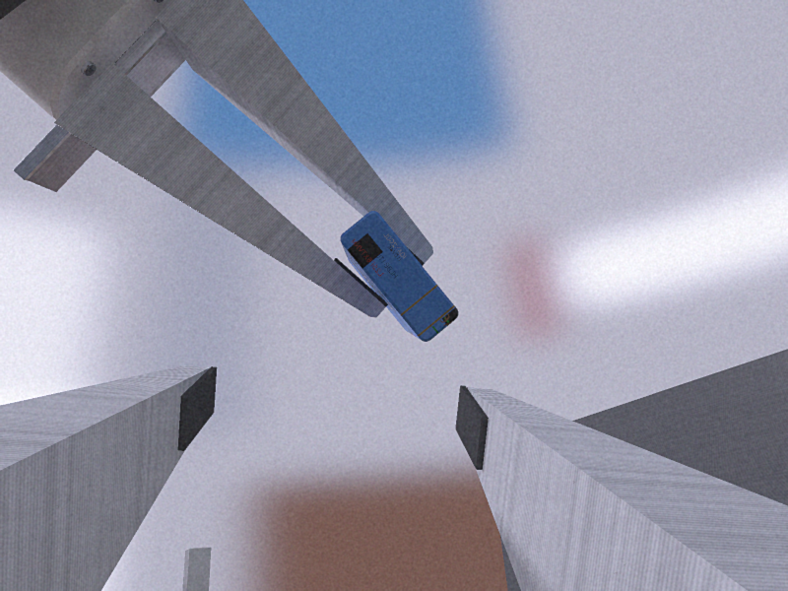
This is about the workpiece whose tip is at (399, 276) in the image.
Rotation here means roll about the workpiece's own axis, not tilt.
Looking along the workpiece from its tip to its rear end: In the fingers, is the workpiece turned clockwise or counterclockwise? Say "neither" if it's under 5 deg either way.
clockwise

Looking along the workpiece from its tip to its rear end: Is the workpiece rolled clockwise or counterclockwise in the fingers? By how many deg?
clockwise, 9 deg

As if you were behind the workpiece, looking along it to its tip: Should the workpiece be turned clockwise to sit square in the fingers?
yes

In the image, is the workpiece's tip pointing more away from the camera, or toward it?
toward

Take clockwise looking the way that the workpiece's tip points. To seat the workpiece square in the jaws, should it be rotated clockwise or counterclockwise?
clockwise
